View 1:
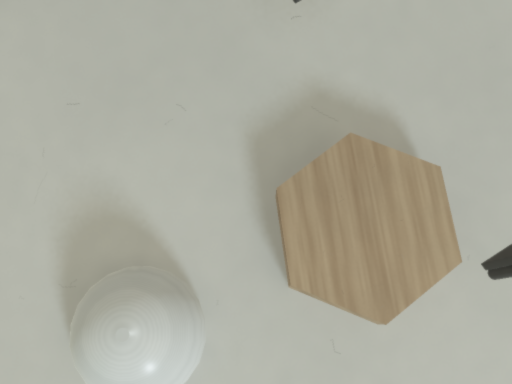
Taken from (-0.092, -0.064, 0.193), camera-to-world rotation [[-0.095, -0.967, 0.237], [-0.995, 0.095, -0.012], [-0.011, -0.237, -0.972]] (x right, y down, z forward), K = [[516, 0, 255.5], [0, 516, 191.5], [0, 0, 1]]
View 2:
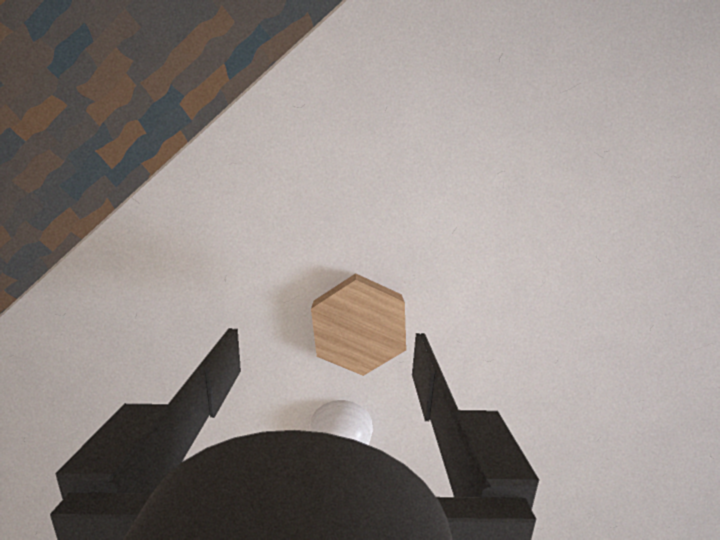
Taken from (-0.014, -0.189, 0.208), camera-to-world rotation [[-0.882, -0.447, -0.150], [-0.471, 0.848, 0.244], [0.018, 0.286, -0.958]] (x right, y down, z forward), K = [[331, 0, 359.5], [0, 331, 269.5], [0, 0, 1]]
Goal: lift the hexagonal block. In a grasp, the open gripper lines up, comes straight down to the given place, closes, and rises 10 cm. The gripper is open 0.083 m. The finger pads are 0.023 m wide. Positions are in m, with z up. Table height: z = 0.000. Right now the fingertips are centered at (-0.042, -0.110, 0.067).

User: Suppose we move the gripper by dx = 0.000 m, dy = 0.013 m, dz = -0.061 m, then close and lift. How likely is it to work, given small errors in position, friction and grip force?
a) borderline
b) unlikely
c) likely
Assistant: b
